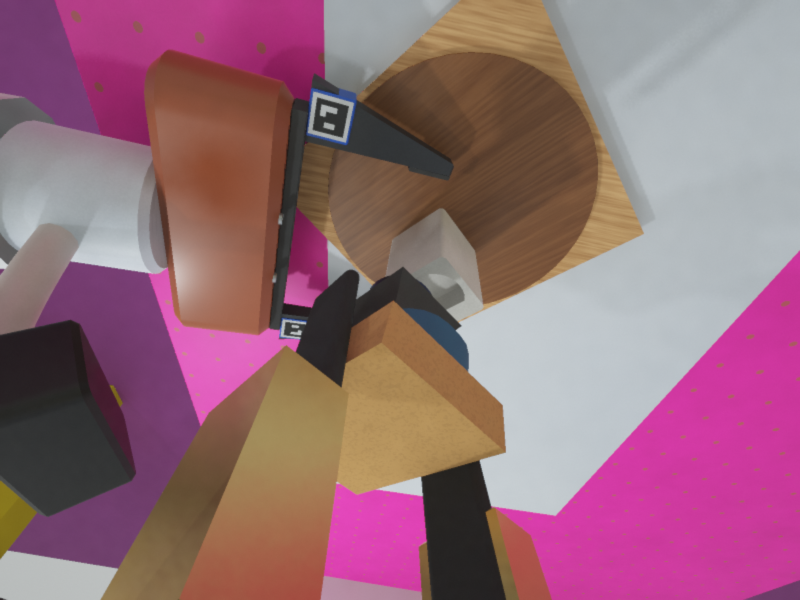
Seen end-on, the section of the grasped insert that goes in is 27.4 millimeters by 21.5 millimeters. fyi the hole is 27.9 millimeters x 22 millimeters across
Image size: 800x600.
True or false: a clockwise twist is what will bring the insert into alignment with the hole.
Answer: True
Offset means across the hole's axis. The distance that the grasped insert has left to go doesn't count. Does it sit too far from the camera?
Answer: No.
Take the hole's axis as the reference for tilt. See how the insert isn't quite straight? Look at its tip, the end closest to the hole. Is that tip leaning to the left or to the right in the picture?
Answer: Right
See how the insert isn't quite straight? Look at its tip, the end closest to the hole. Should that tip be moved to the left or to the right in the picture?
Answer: Left
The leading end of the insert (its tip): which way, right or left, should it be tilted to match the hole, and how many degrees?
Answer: Left, 5°
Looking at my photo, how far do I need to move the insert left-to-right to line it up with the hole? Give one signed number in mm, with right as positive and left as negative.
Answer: +13.3 mm
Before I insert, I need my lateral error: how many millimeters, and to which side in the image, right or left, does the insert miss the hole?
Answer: 13.3 mm, left
